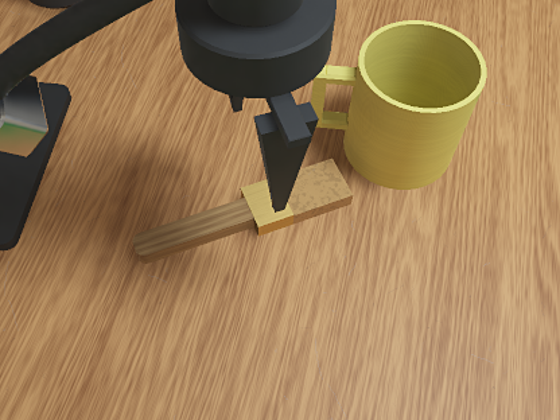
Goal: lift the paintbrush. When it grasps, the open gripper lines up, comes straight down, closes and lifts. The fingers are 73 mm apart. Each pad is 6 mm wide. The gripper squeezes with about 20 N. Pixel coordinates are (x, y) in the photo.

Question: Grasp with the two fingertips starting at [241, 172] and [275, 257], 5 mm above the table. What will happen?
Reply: It's held firmly, and lifts cleanly.
